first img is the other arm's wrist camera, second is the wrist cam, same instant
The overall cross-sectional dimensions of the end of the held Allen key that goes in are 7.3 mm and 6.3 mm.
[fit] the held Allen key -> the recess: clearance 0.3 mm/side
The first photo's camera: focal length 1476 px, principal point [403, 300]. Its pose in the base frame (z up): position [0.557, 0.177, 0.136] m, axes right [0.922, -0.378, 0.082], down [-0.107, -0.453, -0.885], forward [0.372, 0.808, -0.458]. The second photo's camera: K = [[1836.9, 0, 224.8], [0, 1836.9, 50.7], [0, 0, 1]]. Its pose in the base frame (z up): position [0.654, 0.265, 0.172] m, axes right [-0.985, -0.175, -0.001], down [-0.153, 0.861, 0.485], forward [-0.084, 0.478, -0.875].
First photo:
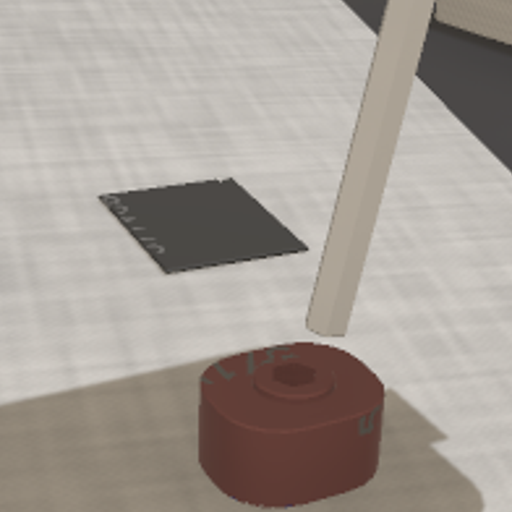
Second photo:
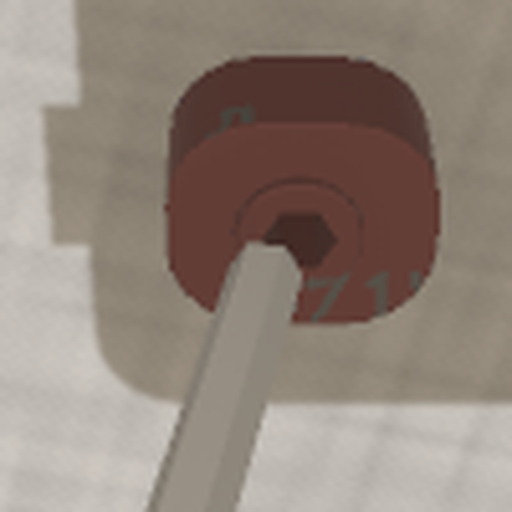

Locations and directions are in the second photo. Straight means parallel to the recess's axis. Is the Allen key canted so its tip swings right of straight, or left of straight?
Right
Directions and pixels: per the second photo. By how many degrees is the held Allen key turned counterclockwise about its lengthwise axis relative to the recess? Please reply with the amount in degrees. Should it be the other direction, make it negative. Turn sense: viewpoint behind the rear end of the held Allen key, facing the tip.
1
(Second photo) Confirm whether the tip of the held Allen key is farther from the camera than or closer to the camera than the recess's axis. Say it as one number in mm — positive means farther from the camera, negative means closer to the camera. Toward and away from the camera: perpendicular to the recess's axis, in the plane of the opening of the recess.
-3
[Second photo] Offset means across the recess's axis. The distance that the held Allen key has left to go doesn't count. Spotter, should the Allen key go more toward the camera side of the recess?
No
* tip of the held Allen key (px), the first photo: [324, 329]
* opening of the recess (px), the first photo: [294, 374]
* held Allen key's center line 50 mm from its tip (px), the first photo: [405, 23]
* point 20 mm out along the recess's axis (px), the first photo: [300, 262]
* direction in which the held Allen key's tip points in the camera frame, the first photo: [-0.25, 0.90, 0.36]
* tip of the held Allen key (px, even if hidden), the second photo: [267, 269]
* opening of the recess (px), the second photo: [299, 240]
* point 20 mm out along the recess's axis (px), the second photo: [306, 363]
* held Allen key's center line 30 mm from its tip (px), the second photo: [203, 471]
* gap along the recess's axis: 9 mm
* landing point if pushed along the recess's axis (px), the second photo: [265, 218]
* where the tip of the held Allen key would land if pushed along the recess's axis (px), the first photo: [321, 377]
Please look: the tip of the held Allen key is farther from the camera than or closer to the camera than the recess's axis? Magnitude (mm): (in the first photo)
closer, 1 mm
